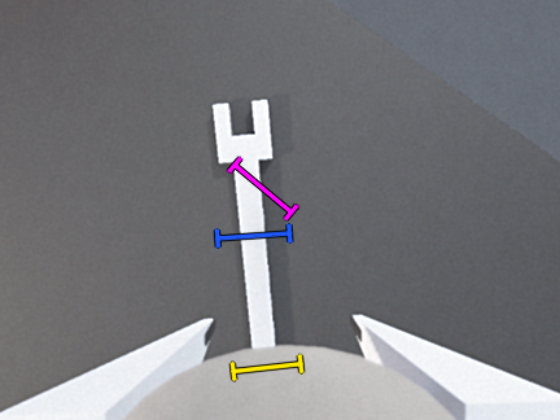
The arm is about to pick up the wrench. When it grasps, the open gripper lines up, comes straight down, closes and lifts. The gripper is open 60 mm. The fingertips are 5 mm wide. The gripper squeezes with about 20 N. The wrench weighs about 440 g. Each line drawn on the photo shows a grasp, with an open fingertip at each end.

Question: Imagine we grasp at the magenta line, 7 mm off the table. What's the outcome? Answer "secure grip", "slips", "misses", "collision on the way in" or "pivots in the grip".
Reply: collision on the way in
